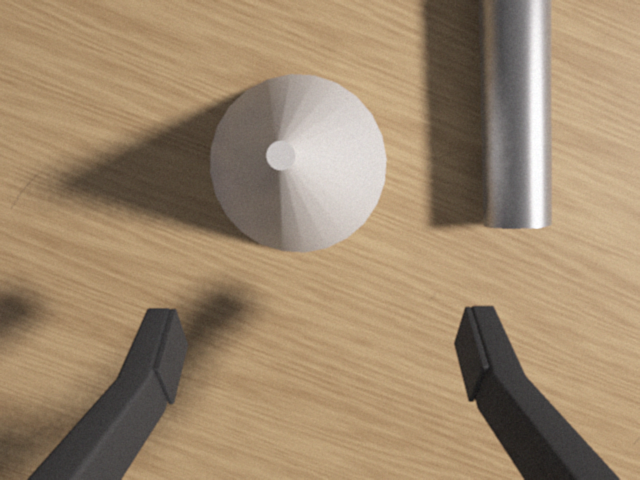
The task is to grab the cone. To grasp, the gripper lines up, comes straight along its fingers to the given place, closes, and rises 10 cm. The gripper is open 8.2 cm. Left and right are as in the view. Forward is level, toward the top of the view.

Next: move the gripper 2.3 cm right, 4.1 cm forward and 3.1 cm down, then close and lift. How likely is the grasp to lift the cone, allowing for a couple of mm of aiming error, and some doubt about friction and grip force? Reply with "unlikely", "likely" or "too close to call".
unlikely
